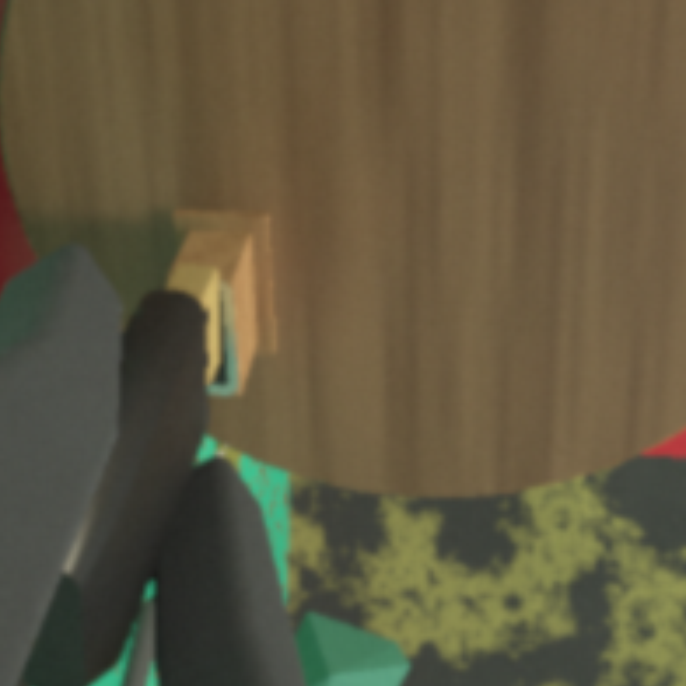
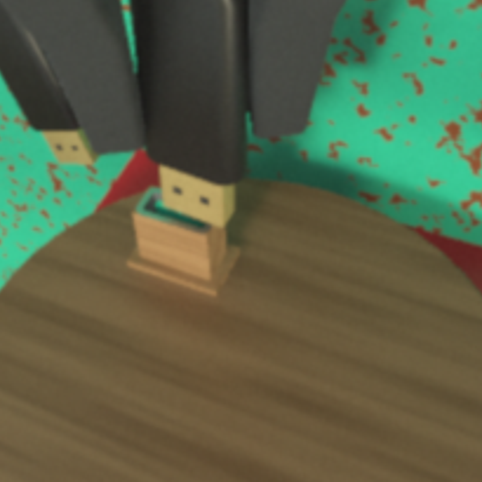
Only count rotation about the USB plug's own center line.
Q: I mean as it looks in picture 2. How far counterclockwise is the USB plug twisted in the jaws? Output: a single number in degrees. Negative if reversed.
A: -32
